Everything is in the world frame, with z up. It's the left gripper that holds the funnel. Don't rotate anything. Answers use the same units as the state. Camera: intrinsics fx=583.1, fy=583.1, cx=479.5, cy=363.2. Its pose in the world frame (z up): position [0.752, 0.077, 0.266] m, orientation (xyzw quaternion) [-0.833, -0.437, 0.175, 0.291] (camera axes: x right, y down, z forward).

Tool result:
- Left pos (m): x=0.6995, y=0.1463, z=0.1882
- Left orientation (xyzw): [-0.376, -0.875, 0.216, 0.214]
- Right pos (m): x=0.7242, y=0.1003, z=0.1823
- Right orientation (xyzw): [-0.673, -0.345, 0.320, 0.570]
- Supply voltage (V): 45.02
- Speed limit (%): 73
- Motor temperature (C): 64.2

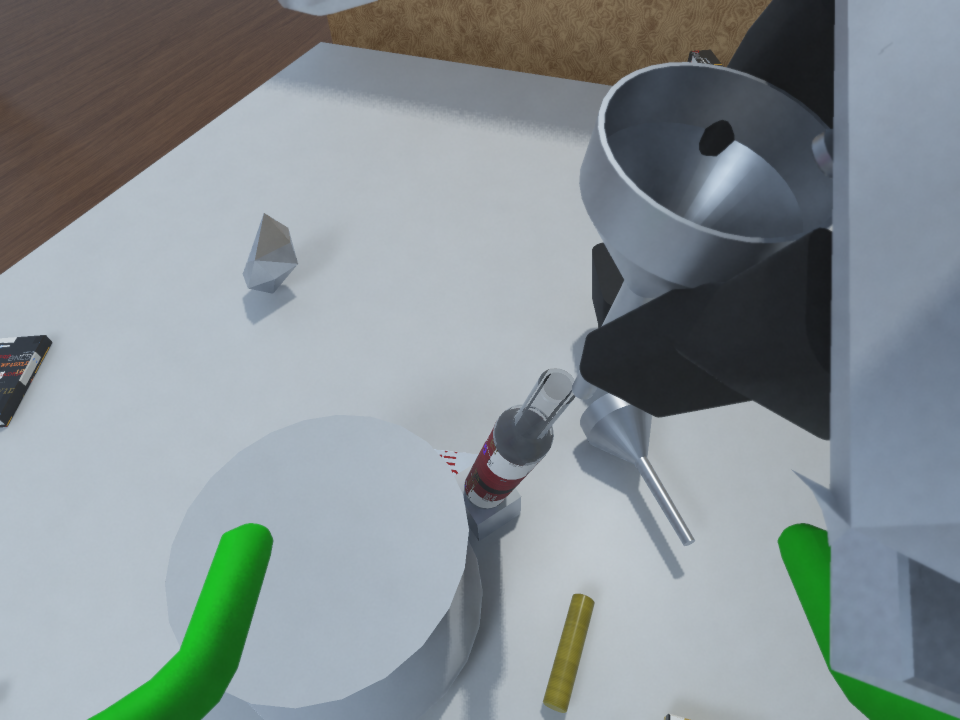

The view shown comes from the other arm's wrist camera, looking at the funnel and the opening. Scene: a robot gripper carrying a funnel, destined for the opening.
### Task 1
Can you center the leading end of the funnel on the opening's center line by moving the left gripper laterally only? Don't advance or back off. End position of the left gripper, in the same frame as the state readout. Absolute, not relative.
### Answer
x=0.6940, y=0.1461, z=0.1901
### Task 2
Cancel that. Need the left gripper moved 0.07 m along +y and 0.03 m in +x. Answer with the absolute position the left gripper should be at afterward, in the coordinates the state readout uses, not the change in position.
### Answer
x=0.7295, y=0.2163, z=0.1882
